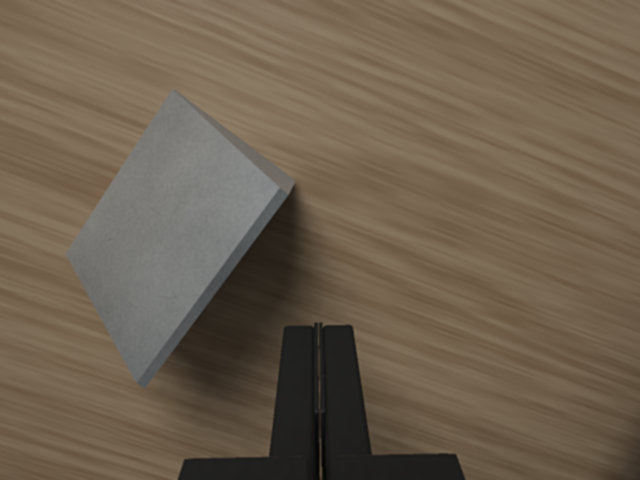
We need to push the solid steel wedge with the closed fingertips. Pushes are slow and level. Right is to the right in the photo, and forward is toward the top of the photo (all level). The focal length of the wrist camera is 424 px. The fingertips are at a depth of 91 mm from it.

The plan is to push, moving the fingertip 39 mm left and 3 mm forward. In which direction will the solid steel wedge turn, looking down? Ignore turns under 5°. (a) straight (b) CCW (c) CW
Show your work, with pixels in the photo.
The push goes from (318, 352) to (136, 339).
In the photo, it goes mostly left.
The center of mass is at (186, 236). Projected to the push's height, it's at (168, 248).
The push's line passes below the center of mass.
Pushing left, below the center of mass, turns it clockwise.
Answer: c

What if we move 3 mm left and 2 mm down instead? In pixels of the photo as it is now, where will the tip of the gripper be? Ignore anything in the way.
(305, 349)

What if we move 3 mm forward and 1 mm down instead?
(318, 335)

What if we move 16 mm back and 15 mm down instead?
(318, 381)

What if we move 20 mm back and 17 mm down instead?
(318, 389)
